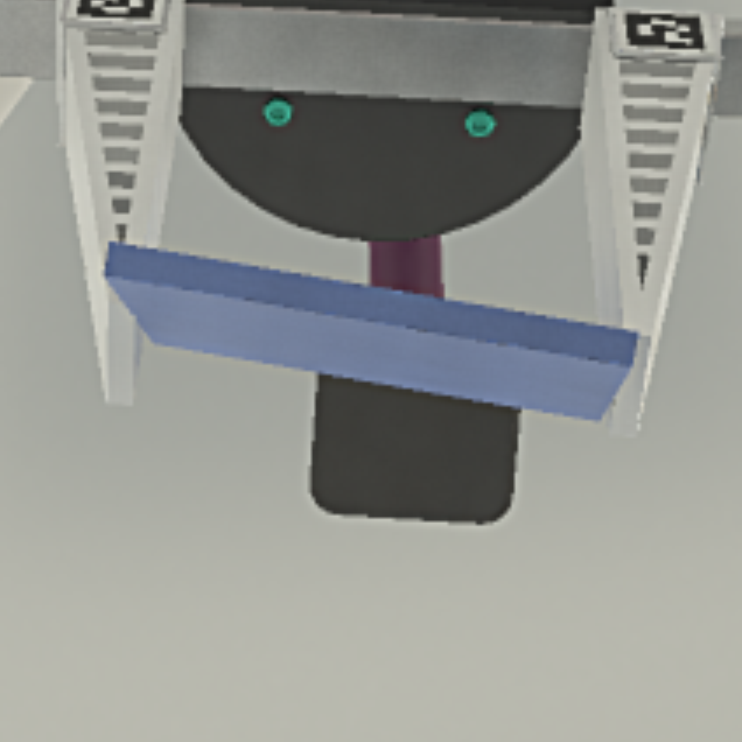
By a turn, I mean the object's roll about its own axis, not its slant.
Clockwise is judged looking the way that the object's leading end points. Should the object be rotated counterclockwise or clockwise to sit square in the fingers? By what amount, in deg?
Clockwise, 7°

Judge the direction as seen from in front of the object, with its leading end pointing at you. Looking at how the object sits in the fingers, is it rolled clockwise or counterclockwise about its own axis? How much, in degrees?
Clockwise, 7°

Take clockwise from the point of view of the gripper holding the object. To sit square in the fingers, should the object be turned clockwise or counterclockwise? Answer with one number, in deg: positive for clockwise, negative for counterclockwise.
+7

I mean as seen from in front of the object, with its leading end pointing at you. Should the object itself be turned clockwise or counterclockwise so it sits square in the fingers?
Counterclockwise
